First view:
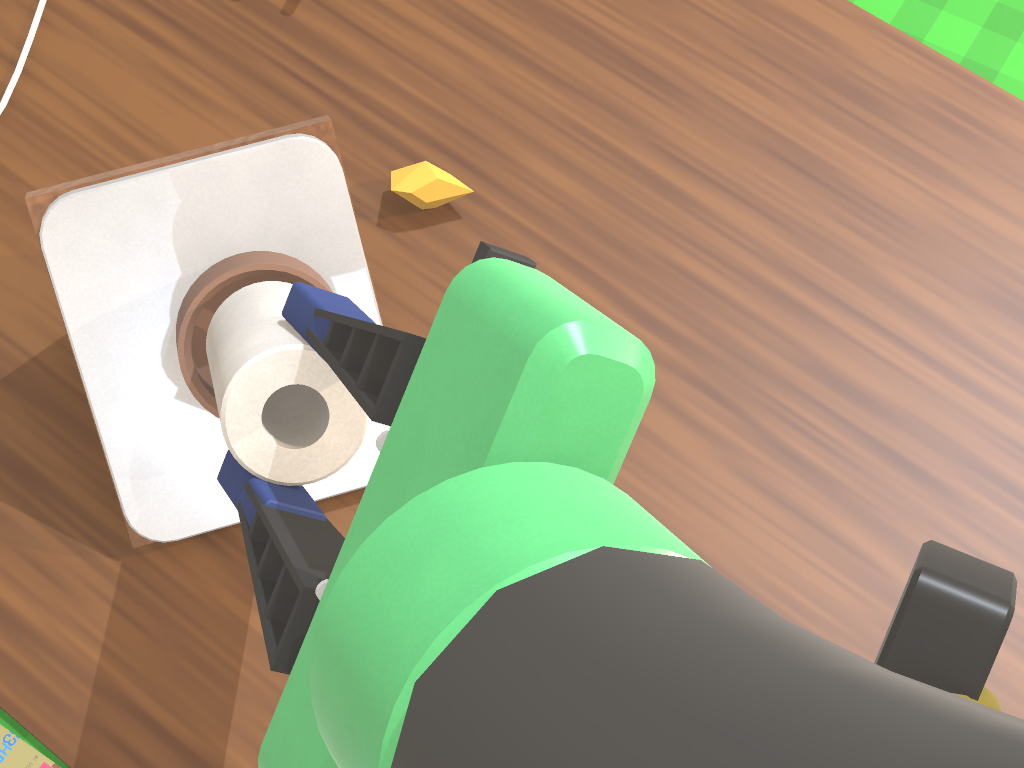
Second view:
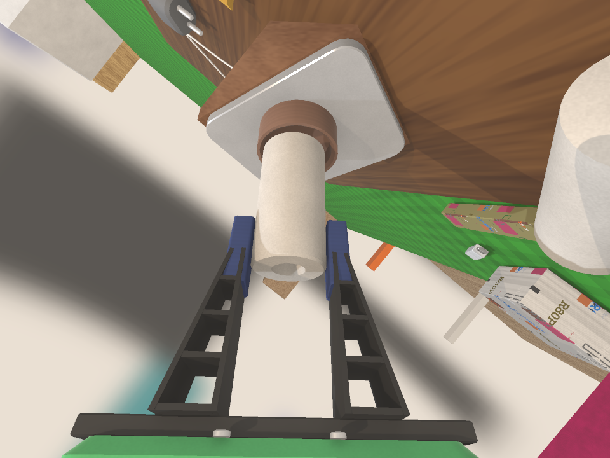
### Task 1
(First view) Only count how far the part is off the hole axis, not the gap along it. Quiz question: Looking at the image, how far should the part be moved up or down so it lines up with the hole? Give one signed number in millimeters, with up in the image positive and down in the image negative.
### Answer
-1.4 mm
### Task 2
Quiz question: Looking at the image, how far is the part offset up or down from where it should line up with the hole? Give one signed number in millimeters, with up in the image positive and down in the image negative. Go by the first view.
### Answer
+1.4 mm
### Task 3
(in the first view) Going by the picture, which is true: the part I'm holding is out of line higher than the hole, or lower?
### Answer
higher
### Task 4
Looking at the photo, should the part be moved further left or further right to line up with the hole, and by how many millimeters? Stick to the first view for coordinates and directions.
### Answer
Further left, 1.7 mm
